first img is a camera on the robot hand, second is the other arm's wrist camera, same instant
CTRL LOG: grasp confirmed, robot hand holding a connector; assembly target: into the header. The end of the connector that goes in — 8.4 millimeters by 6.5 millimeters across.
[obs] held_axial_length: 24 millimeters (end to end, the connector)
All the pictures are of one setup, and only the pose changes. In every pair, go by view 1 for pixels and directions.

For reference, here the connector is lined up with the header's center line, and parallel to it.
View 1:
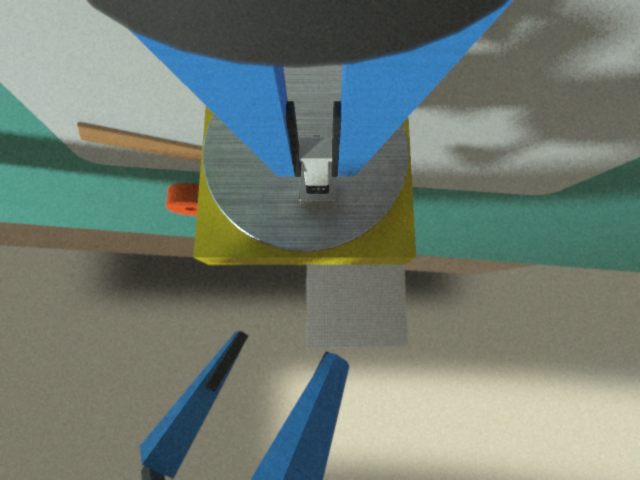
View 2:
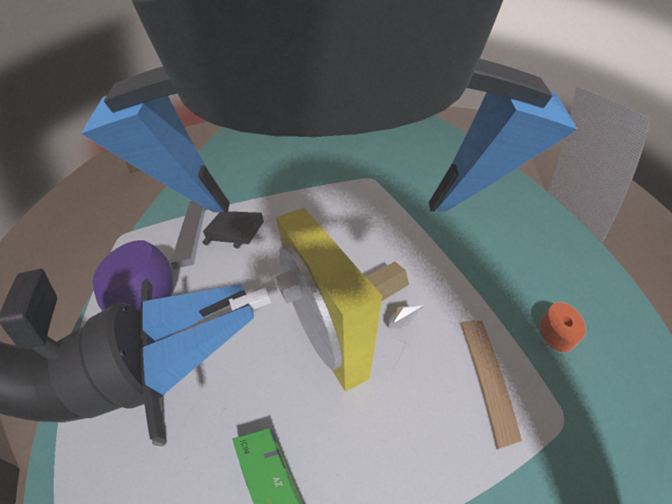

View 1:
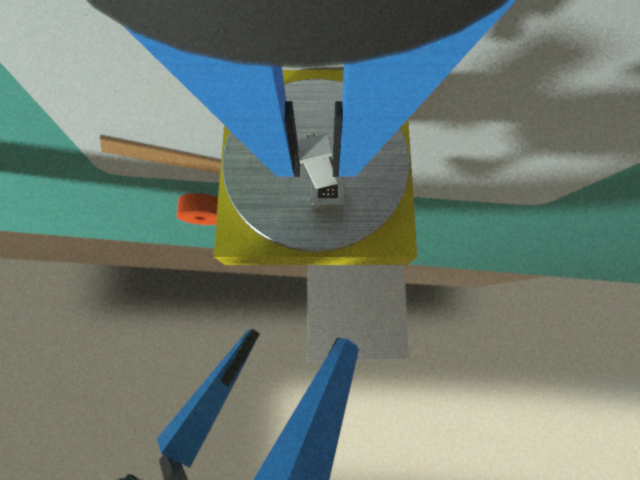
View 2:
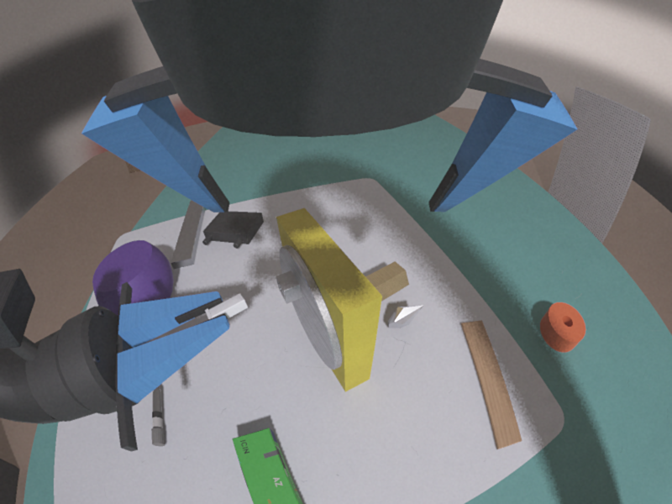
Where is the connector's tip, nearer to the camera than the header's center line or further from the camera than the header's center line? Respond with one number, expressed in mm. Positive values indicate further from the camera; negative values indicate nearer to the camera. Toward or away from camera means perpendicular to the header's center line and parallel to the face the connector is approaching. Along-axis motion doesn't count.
-4.6
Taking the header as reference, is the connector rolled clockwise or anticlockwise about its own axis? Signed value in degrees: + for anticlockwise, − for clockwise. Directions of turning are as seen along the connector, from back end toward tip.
11.2
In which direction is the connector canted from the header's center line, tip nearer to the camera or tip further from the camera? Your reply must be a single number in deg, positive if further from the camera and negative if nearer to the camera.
-0.6
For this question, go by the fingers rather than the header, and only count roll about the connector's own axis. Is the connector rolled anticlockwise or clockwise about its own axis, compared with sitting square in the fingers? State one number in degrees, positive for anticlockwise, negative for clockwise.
11.2
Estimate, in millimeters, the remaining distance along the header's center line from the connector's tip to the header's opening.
23.3 mm
